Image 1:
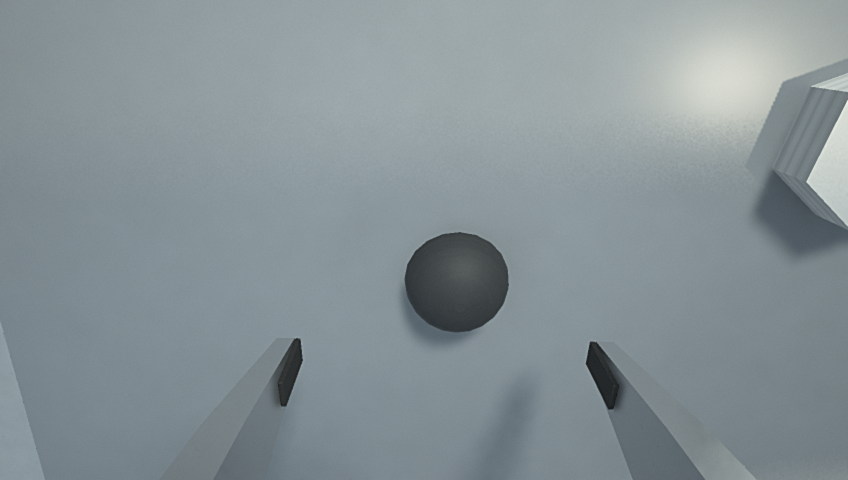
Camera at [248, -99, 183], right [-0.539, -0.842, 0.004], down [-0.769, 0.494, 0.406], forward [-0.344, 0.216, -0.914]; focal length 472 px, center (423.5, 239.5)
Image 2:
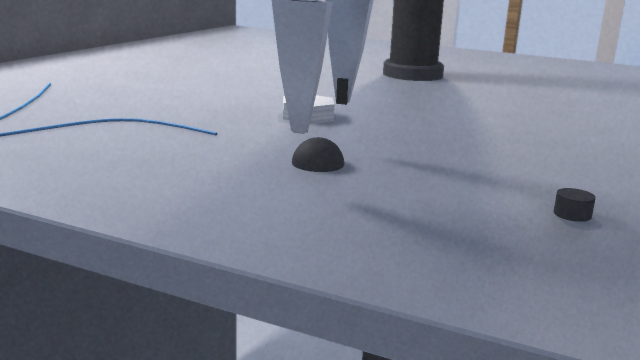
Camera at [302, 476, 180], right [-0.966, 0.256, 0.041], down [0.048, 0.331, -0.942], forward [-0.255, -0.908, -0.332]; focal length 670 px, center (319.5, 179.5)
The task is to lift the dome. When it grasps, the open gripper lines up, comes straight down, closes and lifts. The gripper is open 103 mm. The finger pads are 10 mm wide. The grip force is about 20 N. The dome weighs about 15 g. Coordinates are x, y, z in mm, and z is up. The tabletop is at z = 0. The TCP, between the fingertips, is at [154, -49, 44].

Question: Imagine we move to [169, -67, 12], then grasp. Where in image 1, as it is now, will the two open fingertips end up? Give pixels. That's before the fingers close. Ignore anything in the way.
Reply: [334, 255] and [589, 258]

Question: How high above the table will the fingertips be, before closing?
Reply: 12 mm

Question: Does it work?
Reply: No.
